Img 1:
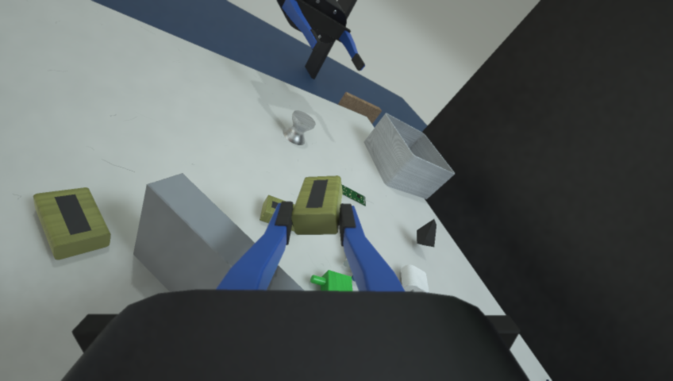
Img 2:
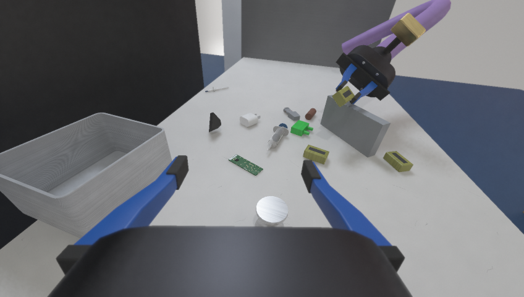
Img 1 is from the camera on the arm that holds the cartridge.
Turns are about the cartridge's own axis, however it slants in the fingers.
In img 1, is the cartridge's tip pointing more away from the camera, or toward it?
away
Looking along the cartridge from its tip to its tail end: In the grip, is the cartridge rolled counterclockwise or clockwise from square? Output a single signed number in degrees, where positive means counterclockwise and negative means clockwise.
-10.1
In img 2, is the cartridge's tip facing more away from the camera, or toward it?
toward
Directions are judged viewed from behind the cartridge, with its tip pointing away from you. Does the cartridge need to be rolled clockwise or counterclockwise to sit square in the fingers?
clockwise
